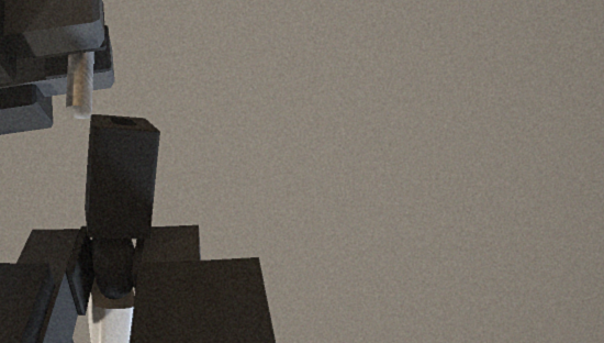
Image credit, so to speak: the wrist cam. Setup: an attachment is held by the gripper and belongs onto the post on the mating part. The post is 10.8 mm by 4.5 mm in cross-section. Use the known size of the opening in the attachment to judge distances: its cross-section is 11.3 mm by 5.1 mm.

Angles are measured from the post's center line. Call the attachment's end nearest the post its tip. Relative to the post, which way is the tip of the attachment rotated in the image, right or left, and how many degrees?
Right, 4.1 degrees
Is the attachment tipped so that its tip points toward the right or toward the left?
Its tip points toward the right.
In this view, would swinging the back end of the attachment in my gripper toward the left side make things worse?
Yes
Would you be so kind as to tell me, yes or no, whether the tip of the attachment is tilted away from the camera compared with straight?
No
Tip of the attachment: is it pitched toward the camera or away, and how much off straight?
Toward, 23.5°
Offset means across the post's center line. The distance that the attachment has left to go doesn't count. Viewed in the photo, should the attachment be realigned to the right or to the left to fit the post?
Left
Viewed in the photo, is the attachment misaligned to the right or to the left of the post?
Right
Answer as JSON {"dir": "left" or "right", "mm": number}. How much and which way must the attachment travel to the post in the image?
{"dir": "left", "mm": 9.9}
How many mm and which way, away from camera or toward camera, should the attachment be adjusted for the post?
9.5 mm away from the camera.
